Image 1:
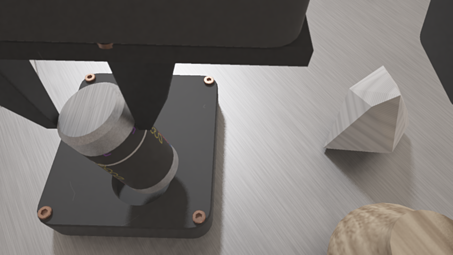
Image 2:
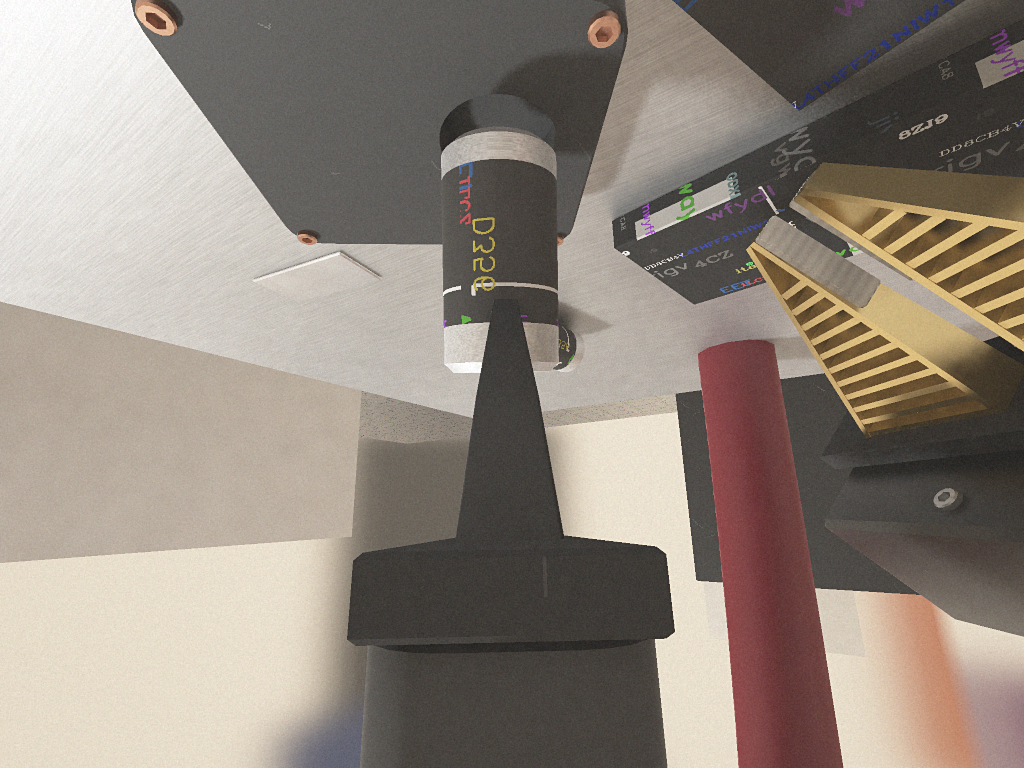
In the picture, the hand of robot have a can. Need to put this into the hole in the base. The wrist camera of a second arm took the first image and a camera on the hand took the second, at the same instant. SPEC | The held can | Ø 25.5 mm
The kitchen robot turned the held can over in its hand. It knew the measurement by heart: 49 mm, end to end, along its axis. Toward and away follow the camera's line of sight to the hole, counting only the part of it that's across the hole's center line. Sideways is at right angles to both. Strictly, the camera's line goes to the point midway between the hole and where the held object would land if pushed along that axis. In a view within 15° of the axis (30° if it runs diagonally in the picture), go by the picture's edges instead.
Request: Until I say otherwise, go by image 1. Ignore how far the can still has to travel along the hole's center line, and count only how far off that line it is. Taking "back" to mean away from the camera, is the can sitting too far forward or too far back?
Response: too far forward

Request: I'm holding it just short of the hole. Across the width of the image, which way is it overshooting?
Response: To the right.

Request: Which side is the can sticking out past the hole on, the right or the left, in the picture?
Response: right

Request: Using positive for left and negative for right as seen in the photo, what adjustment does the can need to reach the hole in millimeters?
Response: +6.8 mm

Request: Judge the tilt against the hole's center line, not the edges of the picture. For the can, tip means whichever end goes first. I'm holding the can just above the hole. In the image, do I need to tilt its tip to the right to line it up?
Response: No

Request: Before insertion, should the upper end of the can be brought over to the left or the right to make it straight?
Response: right
